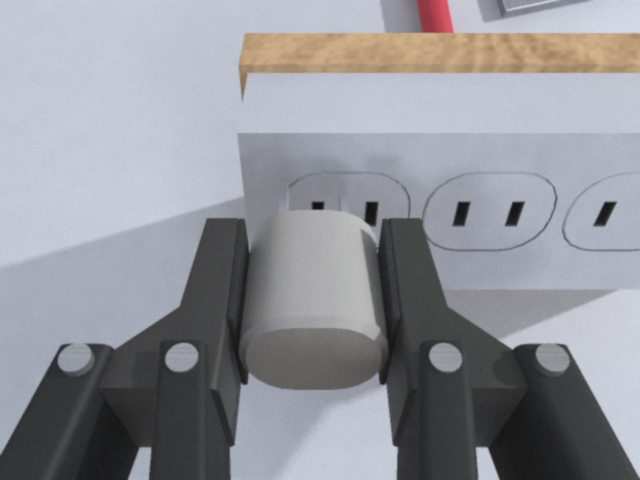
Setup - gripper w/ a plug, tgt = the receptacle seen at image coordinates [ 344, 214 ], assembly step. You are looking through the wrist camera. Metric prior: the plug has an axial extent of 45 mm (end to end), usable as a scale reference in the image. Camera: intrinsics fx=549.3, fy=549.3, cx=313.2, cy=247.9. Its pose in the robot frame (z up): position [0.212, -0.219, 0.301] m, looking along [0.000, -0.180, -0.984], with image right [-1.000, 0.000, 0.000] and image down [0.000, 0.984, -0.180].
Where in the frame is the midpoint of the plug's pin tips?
x=313, y=189
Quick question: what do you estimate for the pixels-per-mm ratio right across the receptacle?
4.2
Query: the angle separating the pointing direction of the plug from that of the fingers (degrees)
6
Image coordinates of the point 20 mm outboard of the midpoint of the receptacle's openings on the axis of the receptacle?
x=348, y=275
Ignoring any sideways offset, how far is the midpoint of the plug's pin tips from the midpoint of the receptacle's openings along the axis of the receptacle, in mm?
2.9 mm
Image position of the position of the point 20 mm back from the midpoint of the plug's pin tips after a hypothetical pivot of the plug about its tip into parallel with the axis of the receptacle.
x=313, y=253
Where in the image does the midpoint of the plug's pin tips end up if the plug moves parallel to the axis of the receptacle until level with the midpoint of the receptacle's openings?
x=313, y=181
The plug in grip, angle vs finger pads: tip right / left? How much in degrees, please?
0°
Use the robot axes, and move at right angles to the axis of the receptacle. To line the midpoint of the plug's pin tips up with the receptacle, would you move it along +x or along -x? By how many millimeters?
7.3 mm -x
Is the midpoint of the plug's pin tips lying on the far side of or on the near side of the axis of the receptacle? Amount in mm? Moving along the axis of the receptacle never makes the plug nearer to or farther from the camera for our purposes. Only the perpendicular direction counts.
10.0 mm to the near side
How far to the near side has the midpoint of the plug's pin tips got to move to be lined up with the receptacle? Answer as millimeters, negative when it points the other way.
-10.0
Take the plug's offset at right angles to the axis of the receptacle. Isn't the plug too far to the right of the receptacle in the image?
No
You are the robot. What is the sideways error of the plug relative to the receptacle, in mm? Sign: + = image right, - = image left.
-6.9 mm
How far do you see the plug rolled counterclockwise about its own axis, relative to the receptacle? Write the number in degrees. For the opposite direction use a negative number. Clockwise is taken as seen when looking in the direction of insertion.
0
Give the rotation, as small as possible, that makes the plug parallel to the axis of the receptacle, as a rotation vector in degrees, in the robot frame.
[0, 0, 0]
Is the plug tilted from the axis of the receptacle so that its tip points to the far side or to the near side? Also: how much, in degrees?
0°
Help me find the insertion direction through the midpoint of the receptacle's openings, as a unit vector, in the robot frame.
[0.00, -0.82, -0.58]
